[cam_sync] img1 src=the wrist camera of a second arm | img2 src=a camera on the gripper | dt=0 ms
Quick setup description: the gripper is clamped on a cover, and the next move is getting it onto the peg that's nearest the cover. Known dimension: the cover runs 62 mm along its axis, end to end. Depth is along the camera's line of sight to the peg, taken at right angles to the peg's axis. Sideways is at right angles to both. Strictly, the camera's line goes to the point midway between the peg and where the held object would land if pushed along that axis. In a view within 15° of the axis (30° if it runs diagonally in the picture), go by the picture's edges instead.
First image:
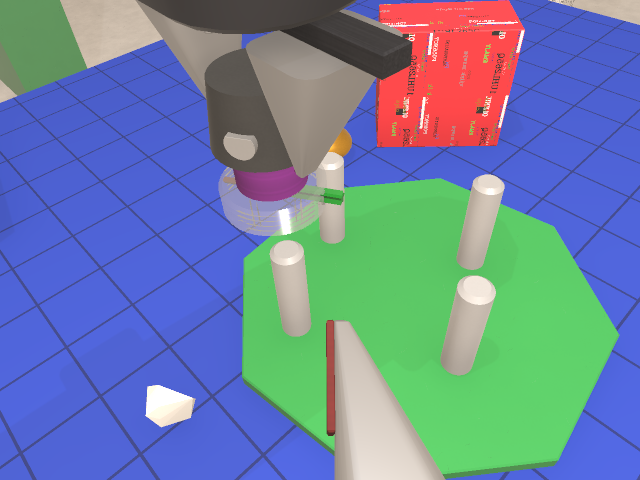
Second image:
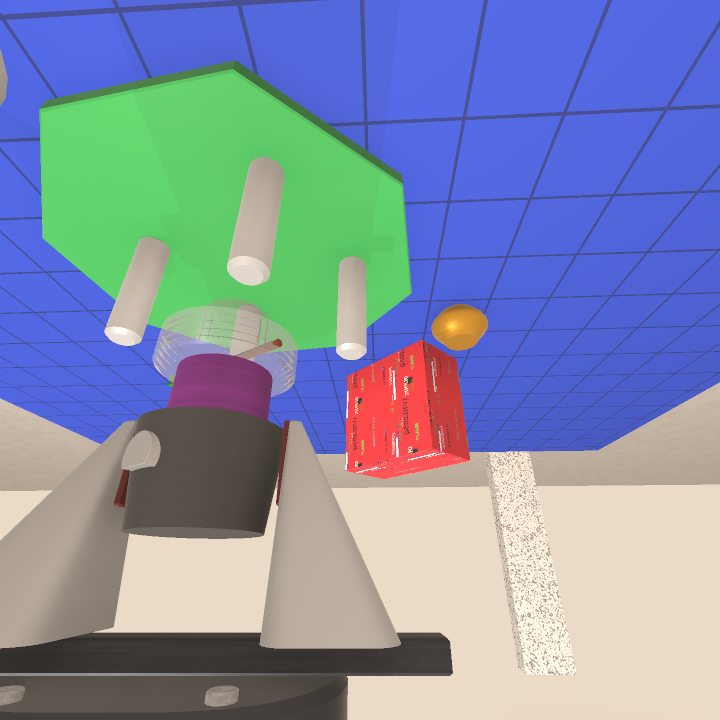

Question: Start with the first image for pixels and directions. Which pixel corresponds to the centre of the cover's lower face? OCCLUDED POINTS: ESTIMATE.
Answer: [278, 218]
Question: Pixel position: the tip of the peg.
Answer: [286, 249]
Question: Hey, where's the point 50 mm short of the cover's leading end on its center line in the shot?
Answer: [261, 105]
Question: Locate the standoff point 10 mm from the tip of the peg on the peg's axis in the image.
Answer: [283, 232]
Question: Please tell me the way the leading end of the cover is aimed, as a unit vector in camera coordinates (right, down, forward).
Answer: [0.05, 0.69, 0.72]
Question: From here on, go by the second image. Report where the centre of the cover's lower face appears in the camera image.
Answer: [237, 317]
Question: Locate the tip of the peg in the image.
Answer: [247, 275]
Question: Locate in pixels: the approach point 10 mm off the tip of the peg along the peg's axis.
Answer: [243, 298]
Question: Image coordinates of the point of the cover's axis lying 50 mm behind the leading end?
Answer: [206, 480]
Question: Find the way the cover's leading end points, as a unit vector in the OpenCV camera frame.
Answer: [0.00, -0.87, 0.49]
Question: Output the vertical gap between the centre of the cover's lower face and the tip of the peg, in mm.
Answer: 18.7 mm
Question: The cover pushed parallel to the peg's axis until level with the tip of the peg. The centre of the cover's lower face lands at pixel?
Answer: [246, 271]
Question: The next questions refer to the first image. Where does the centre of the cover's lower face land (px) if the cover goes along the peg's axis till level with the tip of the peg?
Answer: [283, 251]
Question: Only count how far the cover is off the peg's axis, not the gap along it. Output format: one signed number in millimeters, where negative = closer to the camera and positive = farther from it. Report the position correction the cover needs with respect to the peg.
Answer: 1.0
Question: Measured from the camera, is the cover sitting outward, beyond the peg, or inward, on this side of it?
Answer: Inward
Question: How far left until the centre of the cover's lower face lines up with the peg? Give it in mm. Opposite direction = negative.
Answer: -1.5
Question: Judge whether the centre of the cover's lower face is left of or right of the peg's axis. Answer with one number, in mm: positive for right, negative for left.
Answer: -1.5
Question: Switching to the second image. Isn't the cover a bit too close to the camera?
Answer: Yes
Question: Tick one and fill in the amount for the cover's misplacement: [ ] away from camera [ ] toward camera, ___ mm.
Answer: Toward camera, 1.6 mm
